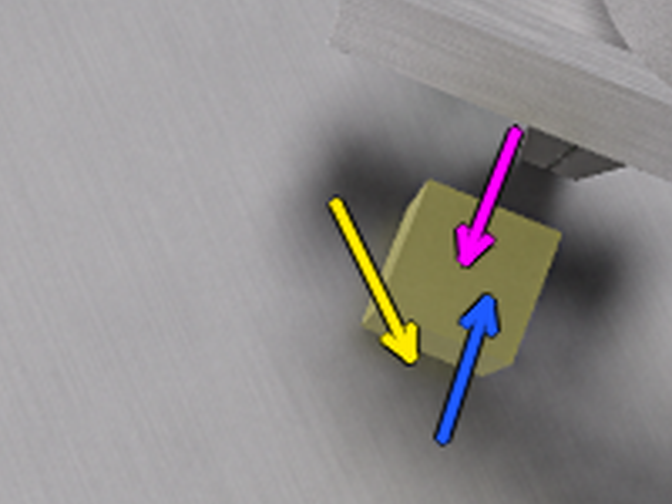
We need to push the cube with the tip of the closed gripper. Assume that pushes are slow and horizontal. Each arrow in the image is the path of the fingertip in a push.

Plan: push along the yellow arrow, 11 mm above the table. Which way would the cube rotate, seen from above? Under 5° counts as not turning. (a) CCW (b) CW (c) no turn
a
